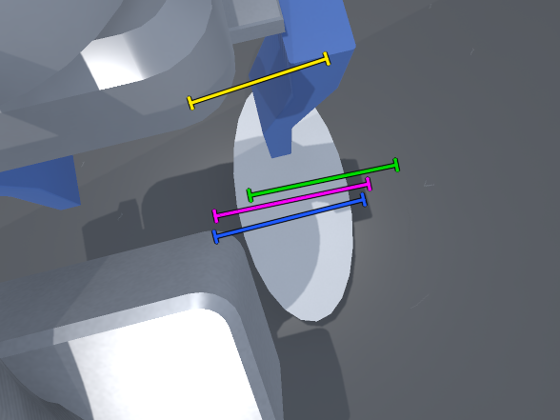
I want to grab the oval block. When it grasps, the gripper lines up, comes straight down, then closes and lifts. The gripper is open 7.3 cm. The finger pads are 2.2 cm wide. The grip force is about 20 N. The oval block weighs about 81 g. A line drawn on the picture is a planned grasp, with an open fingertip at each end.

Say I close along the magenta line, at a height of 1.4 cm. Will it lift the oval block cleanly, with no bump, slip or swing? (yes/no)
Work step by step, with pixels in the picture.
Open fingertips: [215, 216] and [368, 184]
Way in: clear.
The fingers overlap it by 0.6 cm from their tips.
Width at the pads: 5.0 cm
Once gripped, the pads press on it head-on.
Weight: about 81 g
Center of mass: [293, 199], 0.2 cm horizontally from the middle of where it's gripped
The pads can hold that.
Answer: yes
